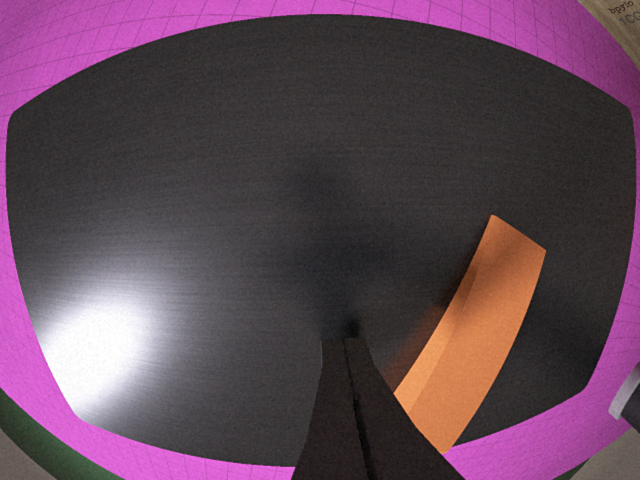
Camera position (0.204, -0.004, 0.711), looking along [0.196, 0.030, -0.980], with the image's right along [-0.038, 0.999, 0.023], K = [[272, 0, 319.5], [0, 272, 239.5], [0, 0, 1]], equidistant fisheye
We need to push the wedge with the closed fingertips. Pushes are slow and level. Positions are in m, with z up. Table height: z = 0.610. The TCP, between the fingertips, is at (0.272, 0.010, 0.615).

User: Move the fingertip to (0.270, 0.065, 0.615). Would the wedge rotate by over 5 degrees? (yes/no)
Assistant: yes
